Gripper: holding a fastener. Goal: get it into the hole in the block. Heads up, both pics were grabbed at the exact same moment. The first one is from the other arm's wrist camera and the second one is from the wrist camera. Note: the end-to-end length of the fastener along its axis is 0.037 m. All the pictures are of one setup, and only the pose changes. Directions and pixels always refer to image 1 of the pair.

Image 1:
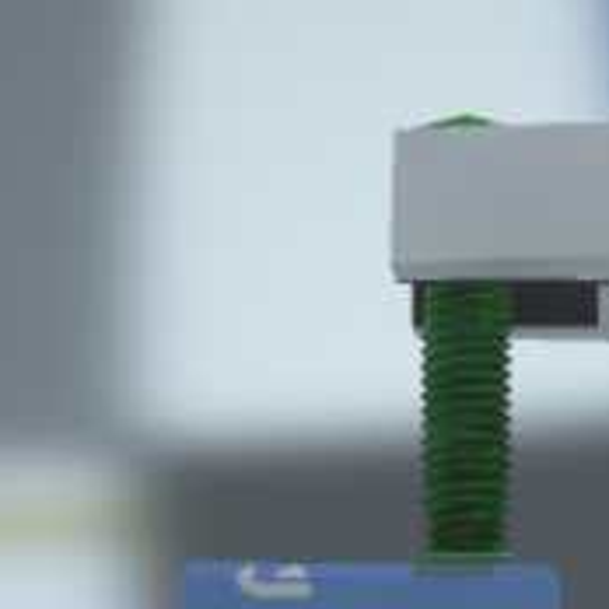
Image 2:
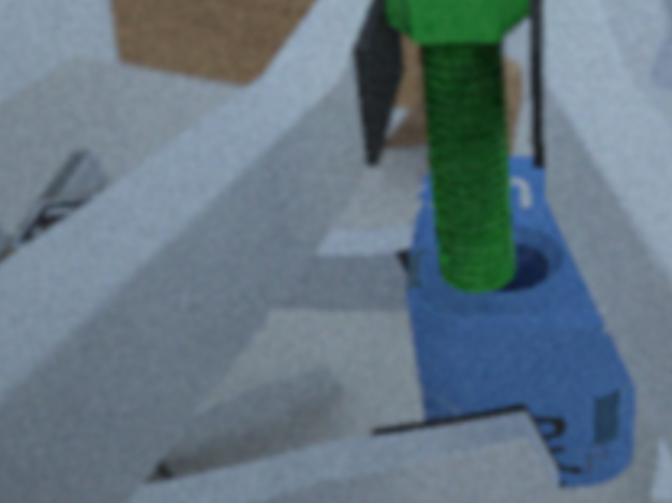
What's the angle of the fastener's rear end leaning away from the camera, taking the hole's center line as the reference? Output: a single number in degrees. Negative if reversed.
0.0
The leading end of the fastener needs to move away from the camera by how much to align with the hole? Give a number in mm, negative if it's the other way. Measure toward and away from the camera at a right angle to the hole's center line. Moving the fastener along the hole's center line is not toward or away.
3.2
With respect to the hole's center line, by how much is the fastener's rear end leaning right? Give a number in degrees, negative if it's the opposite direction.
0.0
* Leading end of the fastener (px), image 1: (466, 561)
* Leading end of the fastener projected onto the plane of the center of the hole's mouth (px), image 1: (466, 565)
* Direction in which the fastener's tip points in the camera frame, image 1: [0.00, 0.99, -0.14]

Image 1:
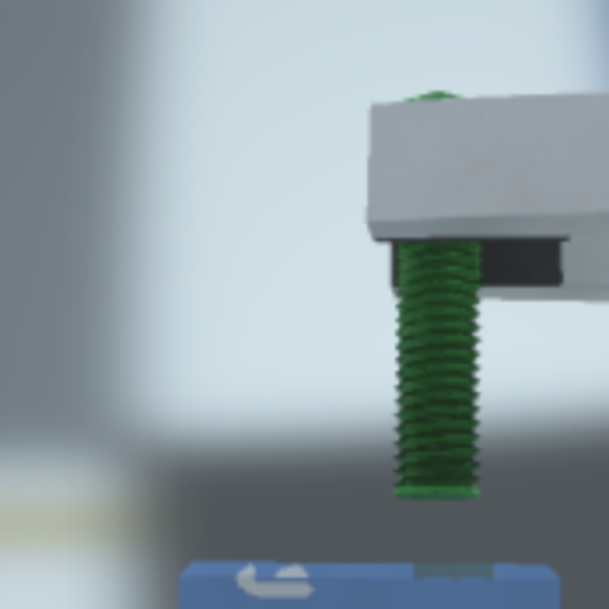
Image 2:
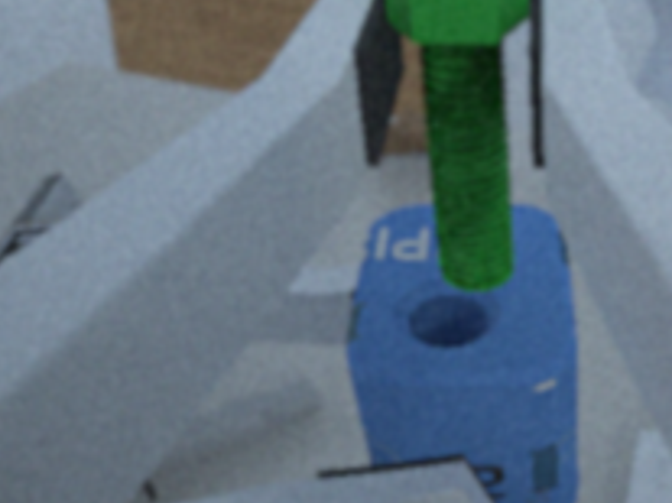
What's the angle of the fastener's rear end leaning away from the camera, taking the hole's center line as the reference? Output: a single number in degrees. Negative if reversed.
0.0
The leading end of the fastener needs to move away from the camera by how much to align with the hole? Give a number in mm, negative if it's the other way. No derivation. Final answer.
-3.6
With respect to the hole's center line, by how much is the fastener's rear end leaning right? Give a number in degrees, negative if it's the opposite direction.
0.0
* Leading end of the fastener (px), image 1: (436, 497)
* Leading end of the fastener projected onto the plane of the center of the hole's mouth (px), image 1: (436, 567)
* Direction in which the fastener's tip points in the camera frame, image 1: [0.00, 0.99, -0.14]
